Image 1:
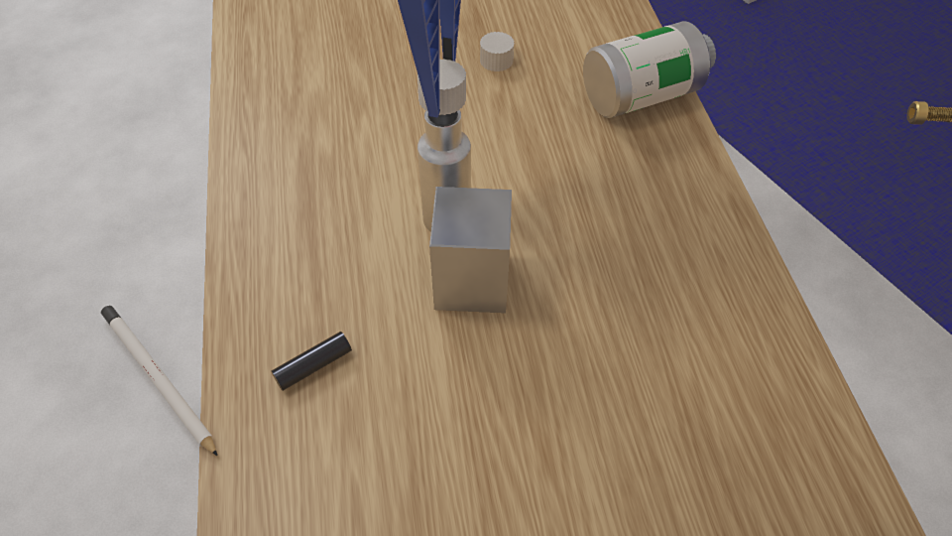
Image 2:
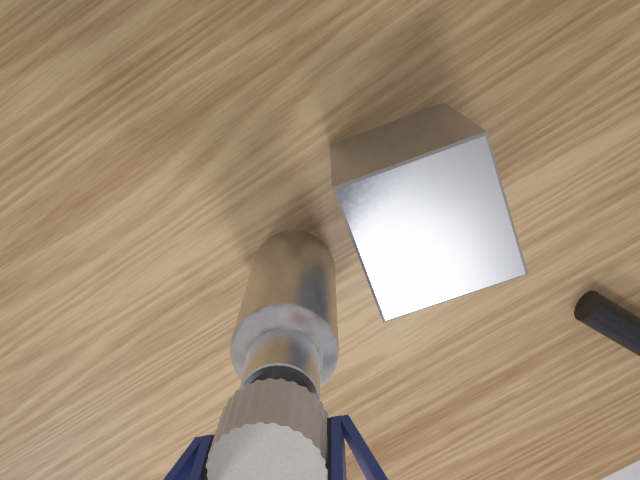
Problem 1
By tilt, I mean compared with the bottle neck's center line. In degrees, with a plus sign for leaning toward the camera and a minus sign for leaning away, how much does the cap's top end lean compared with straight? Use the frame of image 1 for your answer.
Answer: -2°
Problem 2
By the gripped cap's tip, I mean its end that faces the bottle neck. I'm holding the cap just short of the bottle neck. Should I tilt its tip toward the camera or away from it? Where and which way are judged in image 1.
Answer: Away from the camera.
